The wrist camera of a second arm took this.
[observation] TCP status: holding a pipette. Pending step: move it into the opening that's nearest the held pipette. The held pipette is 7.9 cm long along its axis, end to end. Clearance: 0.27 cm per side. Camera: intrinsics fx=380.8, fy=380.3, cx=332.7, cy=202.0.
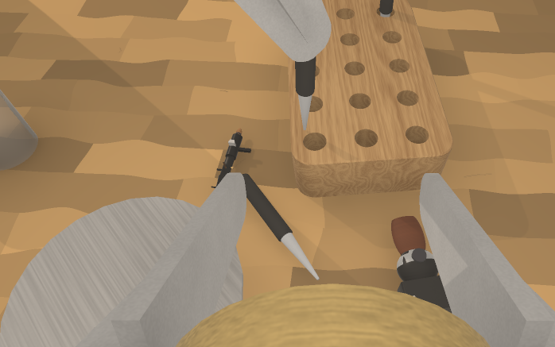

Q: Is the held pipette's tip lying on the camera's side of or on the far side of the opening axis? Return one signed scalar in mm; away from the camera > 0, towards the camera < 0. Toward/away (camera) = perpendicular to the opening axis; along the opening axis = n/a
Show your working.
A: Tip at [304, 129], opening at [314, 141]
Gap along the axis ≈ 0.9 mm
Pushed straight in, it lands at [304, 130]
Its miss has a component of 11.8 px away from the camera
Scale that way ≈ 1.41 px/mm
Offset = 11.8 / 1.41 = 8.4 mm
Answer: 8.4
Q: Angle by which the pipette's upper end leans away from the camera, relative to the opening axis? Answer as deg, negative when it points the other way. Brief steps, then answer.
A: If it were straight, the pipette would be seen about 42° from end-on
It's seen about 37° from end-on
Its upper end leans 42 - 37 = 5° towards the camera, so its tip points away from the camera
Answer: -5
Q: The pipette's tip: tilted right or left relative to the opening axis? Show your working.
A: Tip at [304, 129]
30 mm back along its center line: [305, 90]
If it were straight, that would be at [300, 87]
The difference has a component of 4.3 px right
At about 2.09 px/mm, that's 4.3 / 2.09 = 2.1 mm
Its upper end leans asin(2.1 / 30) = 4° that way, so its tip points left
Answer: Left
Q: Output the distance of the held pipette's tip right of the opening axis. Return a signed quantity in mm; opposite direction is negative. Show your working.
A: Tip at [304, 129], opening at [314, 141]
Gap along the axis ≈ 0.9 mm
Pushed straight in, it lands at [304, 130]
Its miss has a component of 9.1 px left
Scale that way ≈ 1.84 px/mm
Offset = 9.1 / 1.84 = 4.9 mm
Answer: -4.9
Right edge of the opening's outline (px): [326, 140]
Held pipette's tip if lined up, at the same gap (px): [314, 140]
